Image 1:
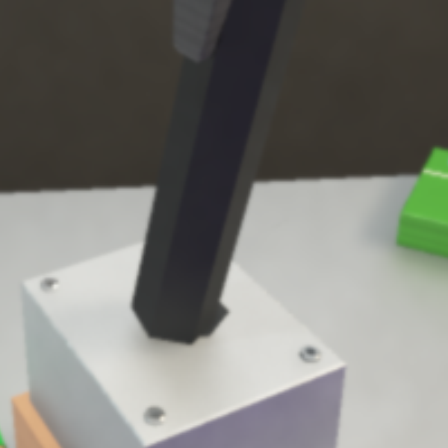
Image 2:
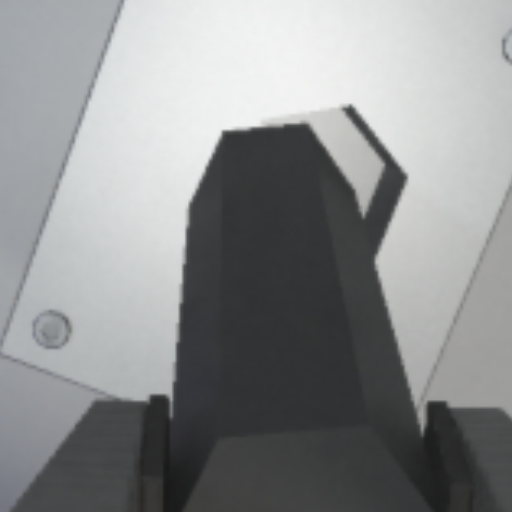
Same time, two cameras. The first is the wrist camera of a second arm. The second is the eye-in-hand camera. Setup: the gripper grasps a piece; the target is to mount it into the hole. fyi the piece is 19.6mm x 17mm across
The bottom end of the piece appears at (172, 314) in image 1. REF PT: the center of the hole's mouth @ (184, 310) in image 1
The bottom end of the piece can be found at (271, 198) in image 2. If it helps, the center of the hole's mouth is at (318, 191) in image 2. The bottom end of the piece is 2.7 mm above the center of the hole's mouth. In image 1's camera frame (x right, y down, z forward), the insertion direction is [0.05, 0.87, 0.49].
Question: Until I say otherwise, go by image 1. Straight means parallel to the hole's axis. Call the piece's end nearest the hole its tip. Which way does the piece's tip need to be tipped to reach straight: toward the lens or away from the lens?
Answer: Toward the lens, by 6.0°.
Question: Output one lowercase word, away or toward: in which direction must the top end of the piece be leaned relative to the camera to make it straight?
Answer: away
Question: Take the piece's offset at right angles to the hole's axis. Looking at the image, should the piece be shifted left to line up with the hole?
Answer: No
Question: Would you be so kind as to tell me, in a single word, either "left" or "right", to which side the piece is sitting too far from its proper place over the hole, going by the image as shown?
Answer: left
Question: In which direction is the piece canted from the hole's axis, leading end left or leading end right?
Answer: Left
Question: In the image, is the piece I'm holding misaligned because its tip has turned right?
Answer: No
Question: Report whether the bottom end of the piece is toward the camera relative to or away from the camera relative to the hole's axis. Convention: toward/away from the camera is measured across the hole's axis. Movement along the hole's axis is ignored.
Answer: Toward
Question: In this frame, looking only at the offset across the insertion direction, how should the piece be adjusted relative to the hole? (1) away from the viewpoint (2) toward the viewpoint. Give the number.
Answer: 1
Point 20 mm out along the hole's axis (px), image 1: (185, 241)
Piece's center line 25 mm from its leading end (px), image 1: (192, 234)
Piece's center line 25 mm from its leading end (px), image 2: (277, 260)
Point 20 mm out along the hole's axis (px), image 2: (325, 202)
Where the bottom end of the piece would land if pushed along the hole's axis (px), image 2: (271, 197)
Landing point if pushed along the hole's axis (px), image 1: (172, 323)
